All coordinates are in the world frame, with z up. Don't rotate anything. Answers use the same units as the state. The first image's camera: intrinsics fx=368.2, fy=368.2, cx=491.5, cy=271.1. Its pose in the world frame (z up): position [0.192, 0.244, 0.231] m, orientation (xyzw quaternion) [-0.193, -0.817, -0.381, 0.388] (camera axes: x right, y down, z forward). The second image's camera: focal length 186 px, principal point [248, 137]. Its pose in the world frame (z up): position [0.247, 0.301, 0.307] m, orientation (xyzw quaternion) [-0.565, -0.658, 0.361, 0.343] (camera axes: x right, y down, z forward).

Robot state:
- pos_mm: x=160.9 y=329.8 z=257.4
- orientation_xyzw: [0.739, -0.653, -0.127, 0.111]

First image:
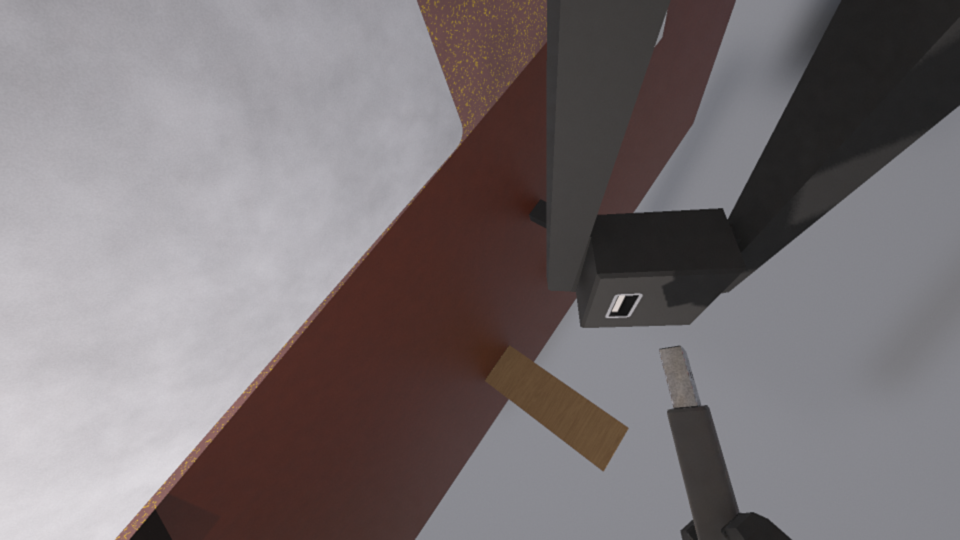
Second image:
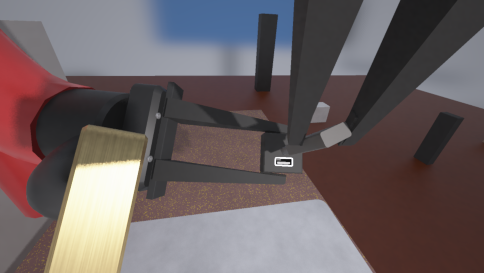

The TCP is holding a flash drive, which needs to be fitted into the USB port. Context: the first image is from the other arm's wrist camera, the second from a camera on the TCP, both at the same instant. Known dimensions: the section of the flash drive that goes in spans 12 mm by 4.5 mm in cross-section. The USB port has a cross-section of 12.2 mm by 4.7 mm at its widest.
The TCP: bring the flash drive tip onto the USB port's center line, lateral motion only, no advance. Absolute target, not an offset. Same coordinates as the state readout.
x=166.3 y=330.6 z=250.3
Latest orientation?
[0.739, -0.653, -0.127, 0.111]
